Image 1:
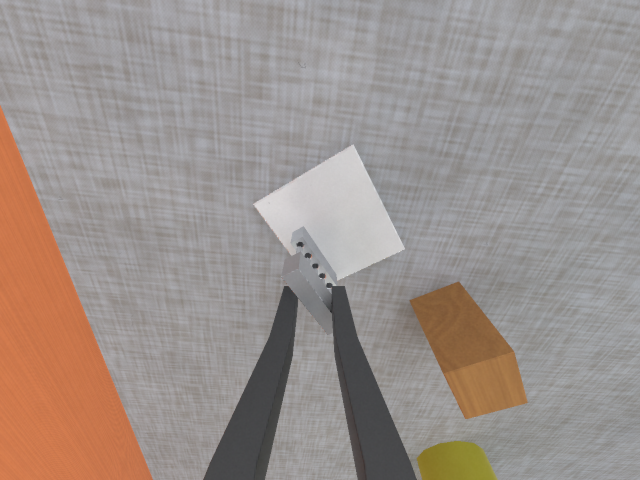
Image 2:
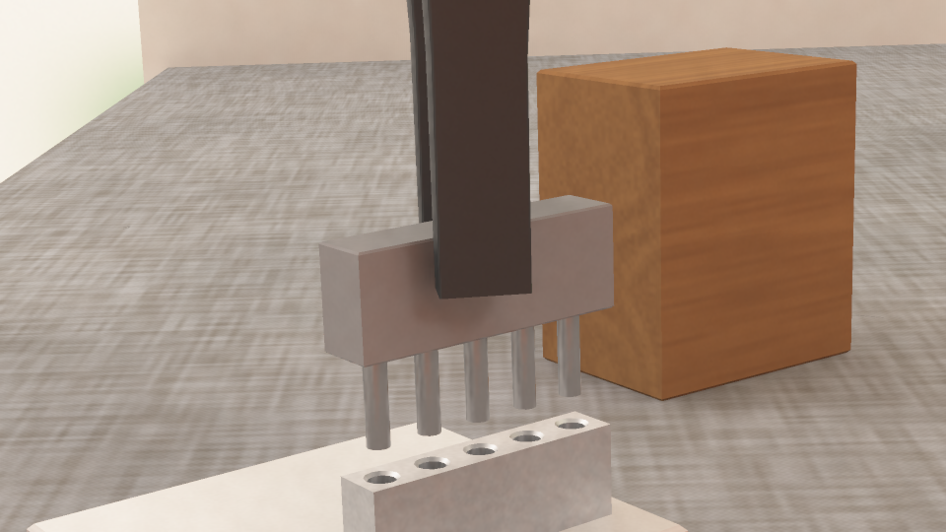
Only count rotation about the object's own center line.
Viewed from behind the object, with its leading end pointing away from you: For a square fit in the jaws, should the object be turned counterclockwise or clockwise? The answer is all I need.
Clockwise
